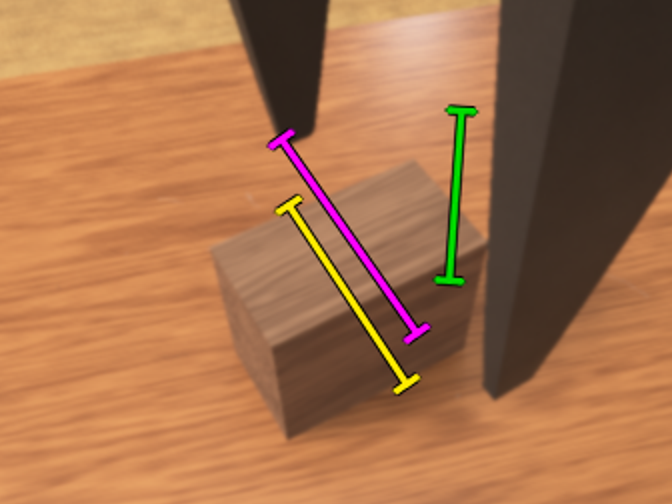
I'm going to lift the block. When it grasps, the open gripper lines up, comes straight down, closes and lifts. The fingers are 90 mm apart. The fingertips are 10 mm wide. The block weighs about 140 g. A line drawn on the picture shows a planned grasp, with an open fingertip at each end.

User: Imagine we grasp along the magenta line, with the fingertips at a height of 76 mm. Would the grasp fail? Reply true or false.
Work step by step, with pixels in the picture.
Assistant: Open fingertips: [281, 139] and [416, 333]
Way in: clear.
Between the pads: nothing. They close 10 mm short of it.
Answer: true
